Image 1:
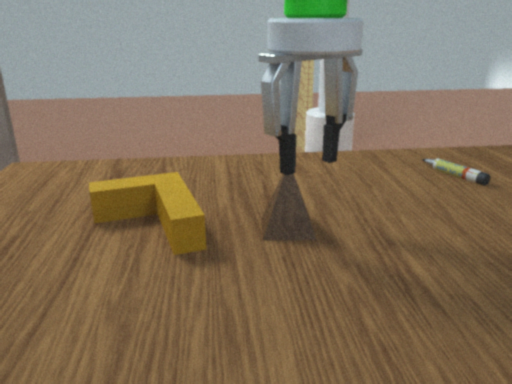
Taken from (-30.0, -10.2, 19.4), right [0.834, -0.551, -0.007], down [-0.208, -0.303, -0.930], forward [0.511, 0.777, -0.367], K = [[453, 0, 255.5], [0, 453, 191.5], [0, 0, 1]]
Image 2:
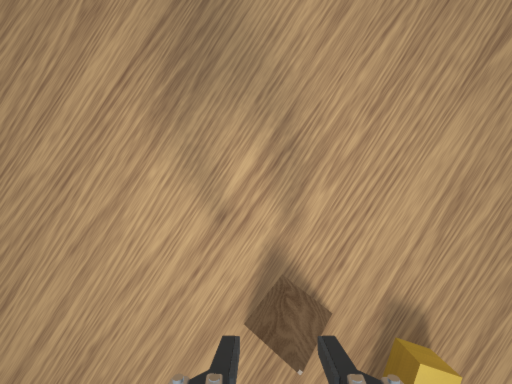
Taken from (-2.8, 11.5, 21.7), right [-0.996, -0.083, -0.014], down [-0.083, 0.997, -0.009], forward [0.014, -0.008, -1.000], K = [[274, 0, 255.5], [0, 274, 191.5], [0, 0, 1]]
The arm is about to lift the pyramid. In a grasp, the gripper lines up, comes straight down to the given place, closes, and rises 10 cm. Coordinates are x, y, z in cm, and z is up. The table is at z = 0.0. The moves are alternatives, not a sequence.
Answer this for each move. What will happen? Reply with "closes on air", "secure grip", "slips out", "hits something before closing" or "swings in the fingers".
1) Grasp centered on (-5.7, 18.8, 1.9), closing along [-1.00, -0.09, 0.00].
slips out
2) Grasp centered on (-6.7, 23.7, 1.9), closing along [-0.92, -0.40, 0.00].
slips out
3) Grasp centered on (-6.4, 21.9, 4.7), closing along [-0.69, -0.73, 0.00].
secure grip
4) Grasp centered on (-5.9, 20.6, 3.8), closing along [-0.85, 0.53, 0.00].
secure grip
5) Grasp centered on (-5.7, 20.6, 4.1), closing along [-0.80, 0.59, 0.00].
secure grip
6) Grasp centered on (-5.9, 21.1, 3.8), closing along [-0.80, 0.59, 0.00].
secure grip
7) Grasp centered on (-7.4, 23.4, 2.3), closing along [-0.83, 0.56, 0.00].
hits something before closing
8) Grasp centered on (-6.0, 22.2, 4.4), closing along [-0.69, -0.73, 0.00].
secure grip
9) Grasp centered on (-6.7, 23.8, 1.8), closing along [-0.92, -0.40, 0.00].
slips out
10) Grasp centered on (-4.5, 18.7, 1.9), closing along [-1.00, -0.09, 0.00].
slips out
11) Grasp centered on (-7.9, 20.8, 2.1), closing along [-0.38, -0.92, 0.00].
hits something before closing
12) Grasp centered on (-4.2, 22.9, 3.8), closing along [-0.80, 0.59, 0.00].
closes on air
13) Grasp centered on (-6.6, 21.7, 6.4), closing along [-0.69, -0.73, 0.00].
closes on air
